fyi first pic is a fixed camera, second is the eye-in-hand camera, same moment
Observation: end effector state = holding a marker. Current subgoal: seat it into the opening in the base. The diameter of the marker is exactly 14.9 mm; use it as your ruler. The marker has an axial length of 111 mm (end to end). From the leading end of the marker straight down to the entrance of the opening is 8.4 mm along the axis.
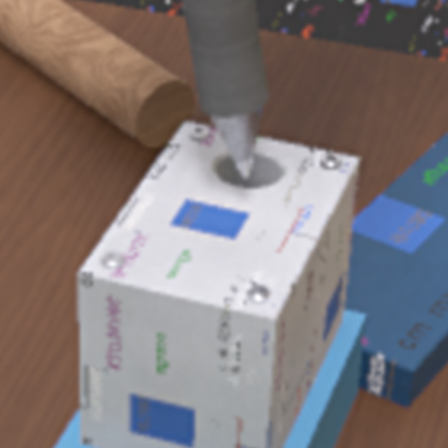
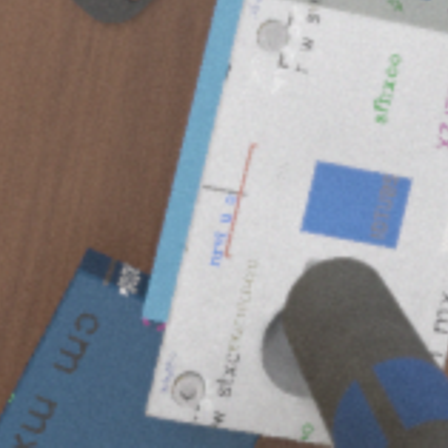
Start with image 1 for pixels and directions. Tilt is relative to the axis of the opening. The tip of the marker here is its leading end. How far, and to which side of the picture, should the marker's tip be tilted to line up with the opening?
11° to the left

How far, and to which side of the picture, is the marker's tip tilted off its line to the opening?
11° to the right

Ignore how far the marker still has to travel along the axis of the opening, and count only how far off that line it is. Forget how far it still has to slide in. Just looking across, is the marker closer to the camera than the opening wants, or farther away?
closer

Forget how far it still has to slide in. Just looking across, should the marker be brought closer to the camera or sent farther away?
farther away

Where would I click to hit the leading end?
(246, 175)

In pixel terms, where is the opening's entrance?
(249, 167)

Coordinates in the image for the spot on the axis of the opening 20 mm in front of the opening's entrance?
(254, 92)

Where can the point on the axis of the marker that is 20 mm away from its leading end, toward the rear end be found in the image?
(233, 96)

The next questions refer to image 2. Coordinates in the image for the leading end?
(310, 263)

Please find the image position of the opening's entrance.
(311, 350)

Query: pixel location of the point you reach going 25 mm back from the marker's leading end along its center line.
(345, 327)

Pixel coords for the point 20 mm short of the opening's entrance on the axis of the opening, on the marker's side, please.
(311, 409)

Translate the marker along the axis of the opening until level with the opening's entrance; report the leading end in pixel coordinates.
(310, 243)

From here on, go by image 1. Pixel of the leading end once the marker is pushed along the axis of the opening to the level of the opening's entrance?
(244, 207)
